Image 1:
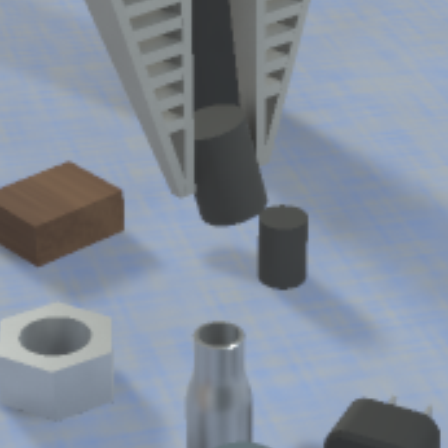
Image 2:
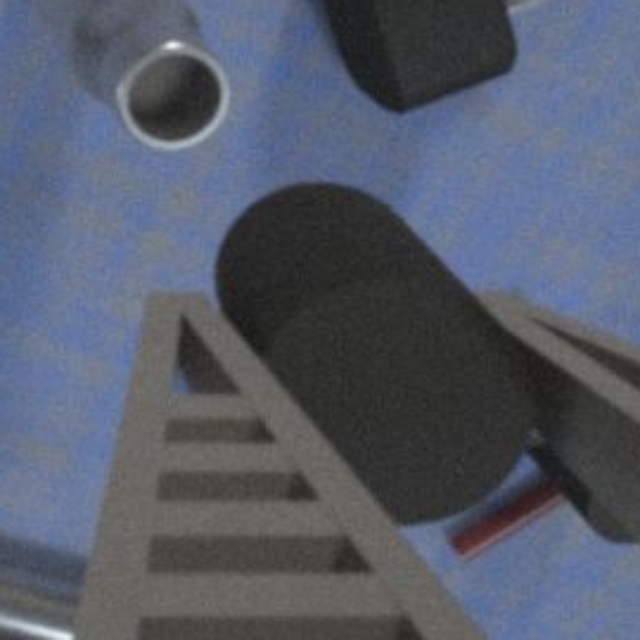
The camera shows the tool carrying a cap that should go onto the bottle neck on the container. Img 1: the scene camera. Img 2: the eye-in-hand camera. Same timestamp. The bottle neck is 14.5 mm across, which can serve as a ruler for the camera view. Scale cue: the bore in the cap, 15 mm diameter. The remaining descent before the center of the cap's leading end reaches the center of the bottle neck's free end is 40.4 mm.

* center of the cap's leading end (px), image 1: (234, 208)
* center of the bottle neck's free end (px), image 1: (219, 334)
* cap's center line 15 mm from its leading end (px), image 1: (220, 159)
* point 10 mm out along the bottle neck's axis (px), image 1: (218, 304)
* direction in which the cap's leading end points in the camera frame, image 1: [0.23, 0.80, 0.56]
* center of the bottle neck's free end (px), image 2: (174, 98)
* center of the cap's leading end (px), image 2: (317, 277)
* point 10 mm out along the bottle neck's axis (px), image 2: (196, 127)
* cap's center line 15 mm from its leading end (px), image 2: (355, 341)
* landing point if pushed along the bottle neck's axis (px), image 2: (195, 120)
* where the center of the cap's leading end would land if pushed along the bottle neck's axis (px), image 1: (233, 335)
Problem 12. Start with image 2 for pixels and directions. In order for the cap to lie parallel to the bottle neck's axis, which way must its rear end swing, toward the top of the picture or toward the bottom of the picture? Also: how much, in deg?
9 deg down
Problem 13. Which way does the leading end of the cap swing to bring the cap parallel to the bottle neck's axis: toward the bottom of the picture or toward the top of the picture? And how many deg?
9 deg up
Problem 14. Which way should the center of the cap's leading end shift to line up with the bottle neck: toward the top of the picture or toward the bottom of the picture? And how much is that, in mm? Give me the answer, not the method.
3 mm up
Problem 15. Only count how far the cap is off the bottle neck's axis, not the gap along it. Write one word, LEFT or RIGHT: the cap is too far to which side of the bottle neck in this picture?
RIGHT
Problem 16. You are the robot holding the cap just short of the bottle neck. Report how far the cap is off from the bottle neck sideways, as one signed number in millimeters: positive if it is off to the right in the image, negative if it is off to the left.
+3 mm
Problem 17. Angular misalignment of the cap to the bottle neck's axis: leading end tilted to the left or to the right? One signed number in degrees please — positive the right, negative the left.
11
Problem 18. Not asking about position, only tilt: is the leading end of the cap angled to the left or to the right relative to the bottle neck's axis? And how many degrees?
11 deg right
